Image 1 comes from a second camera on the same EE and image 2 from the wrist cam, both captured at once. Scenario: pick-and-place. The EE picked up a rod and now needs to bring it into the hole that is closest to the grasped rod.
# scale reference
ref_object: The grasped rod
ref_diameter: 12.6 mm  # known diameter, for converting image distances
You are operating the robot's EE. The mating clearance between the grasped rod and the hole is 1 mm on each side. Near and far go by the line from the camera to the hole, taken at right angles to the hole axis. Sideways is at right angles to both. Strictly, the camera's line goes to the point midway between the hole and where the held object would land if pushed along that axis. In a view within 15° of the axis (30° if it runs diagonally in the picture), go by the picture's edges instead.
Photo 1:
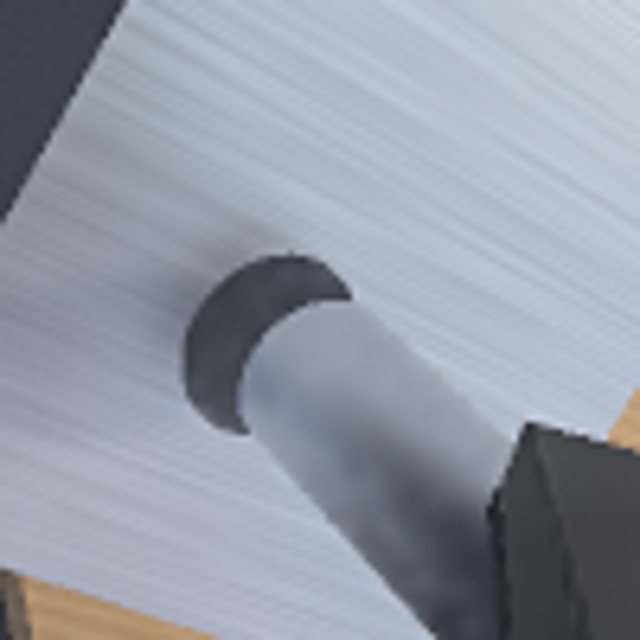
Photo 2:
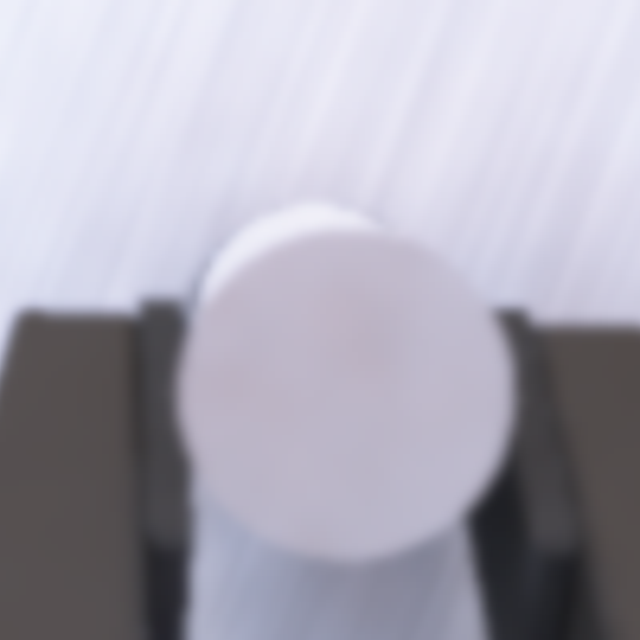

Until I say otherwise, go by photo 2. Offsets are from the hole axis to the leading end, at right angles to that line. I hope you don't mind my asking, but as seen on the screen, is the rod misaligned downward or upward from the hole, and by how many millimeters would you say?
Upward, 1.0 mm
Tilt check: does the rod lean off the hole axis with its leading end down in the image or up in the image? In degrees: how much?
0°
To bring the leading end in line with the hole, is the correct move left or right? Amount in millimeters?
0.1 mm left
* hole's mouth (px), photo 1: (270, 346)
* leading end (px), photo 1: (318, 378)
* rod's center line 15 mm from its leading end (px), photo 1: (420, 483)
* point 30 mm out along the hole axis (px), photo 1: (486, 541)
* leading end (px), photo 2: (314, 322)
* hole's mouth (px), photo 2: (316, 336)
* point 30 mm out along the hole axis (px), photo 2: (297, 375)
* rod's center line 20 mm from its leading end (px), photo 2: (325, 346)
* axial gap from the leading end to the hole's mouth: 5.4 mm
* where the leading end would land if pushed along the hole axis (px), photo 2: (317, 317)
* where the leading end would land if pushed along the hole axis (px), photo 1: (283, 347)
